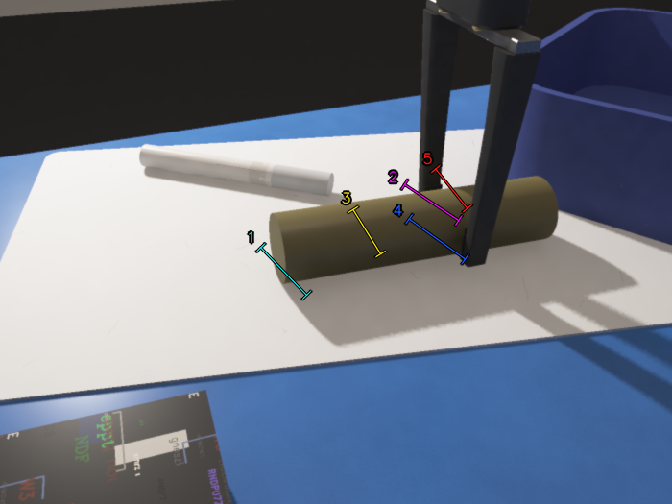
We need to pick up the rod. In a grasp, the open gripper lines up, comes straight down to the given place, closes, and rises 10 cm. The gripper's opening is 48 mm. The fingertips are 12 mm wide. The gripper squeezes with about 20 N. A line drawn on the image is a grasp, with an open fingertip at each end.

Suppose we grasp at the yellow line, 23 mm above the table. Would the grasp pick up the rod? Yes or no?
Yes
